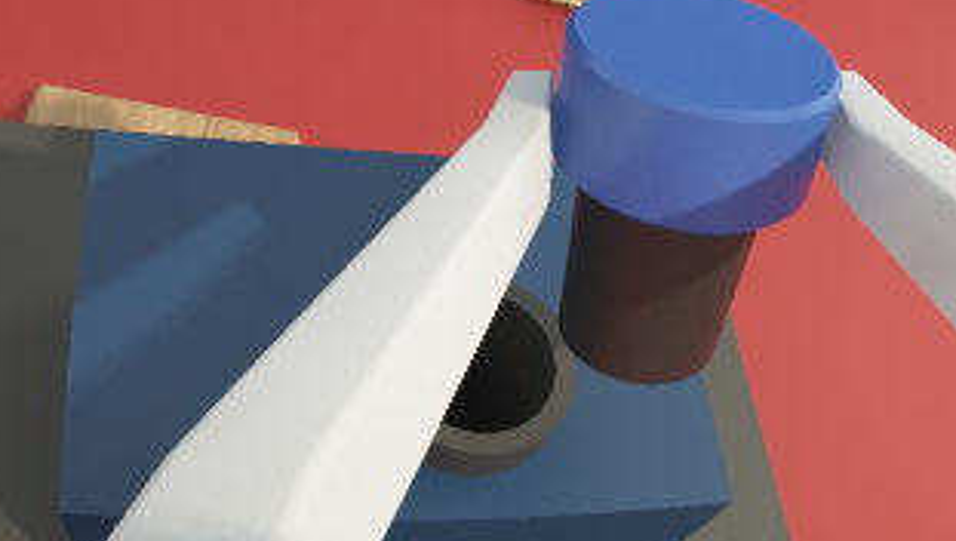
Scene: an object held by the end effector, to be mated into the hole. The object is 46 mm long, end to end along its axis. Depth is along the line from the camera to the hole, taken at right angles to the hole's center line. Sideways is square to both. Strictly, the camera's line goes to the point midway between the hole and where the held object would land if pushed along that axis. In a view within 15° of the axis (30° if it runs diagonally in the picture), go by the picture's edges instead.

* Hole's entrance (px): (477, 358)
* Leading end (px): (637, 328)
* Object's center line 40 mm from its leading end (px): (697, 83)
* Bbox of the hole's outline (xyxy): [396, 288, 555, 432]
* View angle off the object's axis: 49.6 degrees
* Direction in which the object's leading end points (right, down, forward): [-0.16, 0.86, 0.48]
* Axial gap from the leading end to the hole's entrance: 20.1 mm
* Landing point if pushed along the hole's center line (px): (592, 389)
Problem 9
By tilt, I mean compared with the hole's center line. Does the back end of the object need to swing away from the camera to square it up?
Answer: No
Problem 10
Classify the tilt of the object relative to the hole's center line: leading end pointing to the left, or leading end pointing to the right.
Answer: Right
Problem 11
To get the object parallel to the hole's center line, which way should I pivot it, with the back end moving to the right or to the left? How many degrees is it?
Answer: Right, 15.6 degrees
